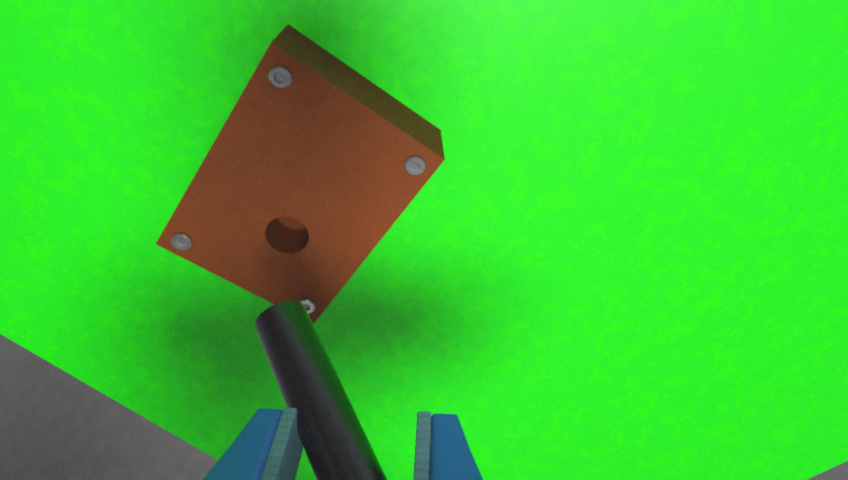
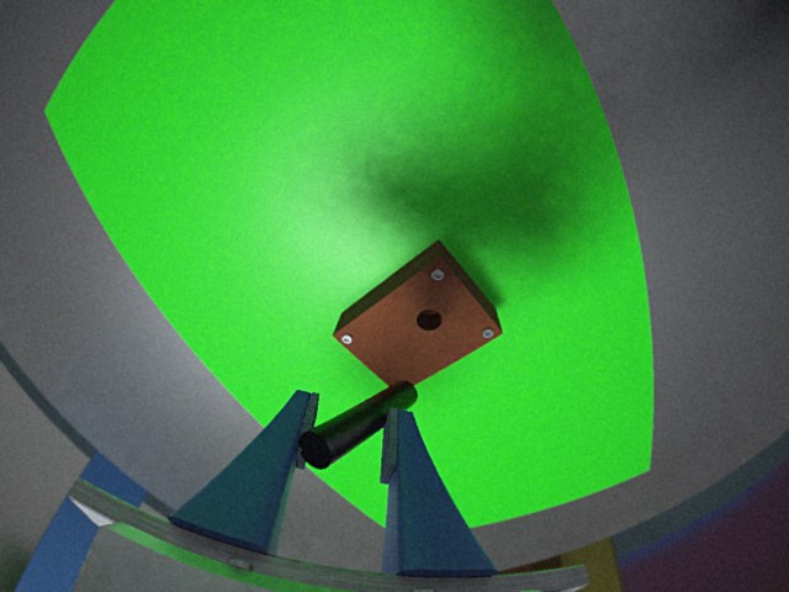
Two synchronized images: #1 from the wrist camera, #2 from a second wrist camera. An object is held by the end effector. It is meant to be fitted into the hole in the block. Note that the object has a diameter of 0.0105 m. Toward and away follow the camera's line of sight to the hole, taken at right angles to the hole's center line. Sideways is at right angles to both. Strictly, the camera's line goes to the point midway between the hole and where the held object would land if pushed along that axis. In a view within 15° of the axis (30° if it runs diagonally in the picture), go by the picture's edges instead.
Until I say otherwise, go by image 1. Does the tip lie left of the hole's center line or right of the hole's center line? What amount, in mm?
right, 4.4 mm
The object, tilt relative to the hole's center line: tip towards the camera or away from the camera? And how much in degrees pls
towards, 8°
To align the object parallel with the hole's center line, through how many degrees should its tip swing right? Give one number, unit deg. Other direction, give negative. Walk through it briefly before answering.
Tip at (280, 317)
30 mm back along its center line: (339, 450)
If it were straight, that would be at (243, 439)
The difference has a component of 98.2 px right
At about 6.06 px/mm, that's 98.2 / 6.06 = 16.2 mm
Its rear end leans asin(16.2 / 30) = 33° that way, so its tip points left
Answer: +33
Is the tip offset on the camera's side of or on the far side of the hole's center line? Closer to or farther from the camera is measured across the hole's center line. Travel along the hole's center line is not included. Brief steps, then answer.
Image 1: tip at (280, 317), hole at (287, 235)
Image 2: tip at (404, 394), hole at (429, 320)
Let g be the gap along the axis, d the offset away from image 1's camera, and s the offset to the right in image 1
s ≈ 4.4 mm
In image 1 it looks 16.2 mm out along the axis: 0.54 g + 0.84 d - 0.02 s = 16.2
In image 2 it looks 27.2 mm out along the axis: 0.55 g - 0.67 d - 0.5 s = 27.2
Solving: g = 43.2 mm, d = -8.4 mm
Answer: camera's side
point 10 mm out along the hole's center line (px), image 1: (280, 255)
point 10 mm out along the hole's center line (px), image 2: (429, 333)
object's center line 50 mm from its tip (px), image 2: (319, 447)
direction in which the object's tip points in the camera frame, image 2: [0.45, -0.04, 0.89]
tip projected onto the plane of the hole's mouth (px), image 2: (410, 327)
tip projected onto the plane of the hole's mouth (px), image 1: (311, 215)
